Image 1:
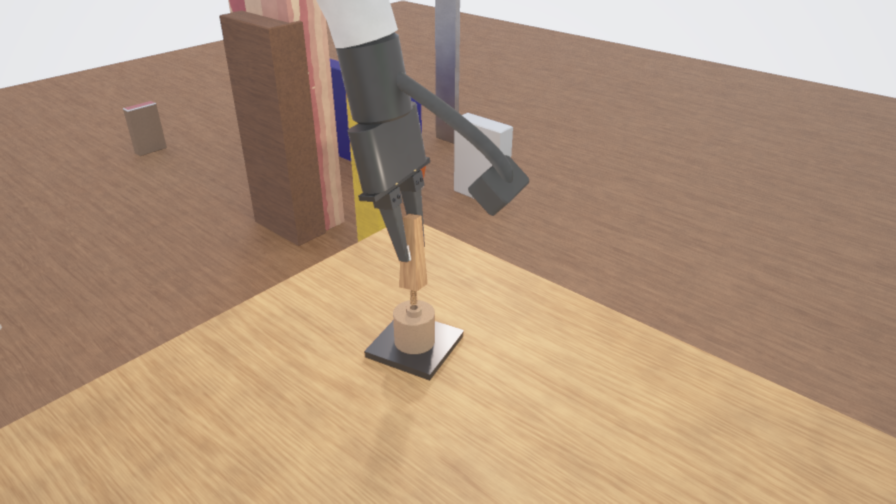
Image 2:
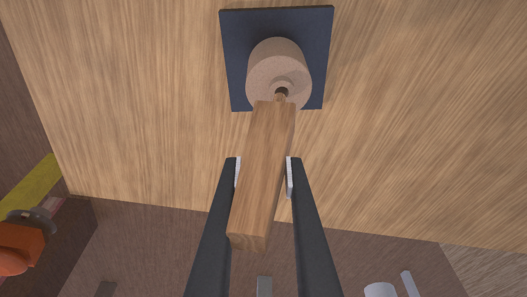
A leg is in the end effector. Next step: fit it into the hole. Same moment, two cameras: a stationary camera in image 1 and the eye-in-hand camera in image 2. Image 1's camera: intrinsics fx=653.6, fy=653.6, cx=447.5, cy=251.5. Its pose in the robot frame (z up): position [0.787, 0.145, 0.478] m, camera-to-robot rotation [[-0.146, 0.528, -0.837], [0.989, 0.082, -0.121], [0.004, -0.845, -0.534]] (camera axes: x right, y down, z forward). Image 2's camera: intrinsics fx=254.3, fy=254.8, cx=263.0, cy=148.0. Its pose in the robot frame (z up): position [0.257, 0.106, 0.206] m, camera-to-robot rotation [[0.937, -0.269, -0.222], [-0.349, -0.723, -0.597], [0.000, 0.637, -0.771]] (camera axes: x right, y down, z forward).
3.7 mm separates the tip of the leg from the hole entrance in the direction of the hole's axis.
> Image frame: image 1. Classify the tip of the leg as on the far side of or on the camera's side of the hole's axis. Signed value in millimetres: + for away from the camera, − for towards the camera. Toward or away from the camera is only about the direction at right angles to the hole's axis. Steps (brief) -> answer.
Image 1: leading end at x=413, y=303, hole at x=414, y=307
Image 2: leading end at x=279, y=97, hole at x=281, y=93
Let g be the gap along the axis, d the offset away from image 1's camera, and s the offset to the right in image 1
s ≈ -0.3 mm
In image 1 it looks 4.0 mm out along the axis: 0.8 g + 0.6 d = 4.0
In image 2 it looks -1.5 mm across the axis (right is positive): -0.92 d - 0.4 s = -1.5
Solving: g = 3.7 mm, d = 1.8 mm
Answer: 1.8
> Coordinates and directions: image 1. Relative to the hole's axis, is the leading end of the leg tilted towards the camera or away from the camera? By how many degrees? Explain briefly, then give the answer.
If it were straight, the leg would be seen about 53° from end-on
It's seen about 65° from end-on
Its tail end leans 65 - 53 = 12° away from the camera, so its leading end points towards the camera
Answer: 12° towards
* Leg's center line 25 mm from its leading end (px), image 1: x=413, y=282
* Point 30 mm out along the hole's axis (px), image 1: x=413, y=284
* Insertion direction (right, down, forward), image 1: [0.00, 0.85, 0.53]
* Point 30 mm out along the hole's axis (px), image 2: x=284, y=118
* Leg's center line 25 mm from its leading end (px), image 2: x=274, y=122
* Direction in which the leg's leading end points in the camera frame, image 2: [0.17, -0.70, 0.69]
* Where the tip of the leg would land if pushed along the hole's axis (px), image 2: x=279, y=94
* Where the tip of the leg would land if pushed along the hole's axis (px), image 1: x=413, y=306
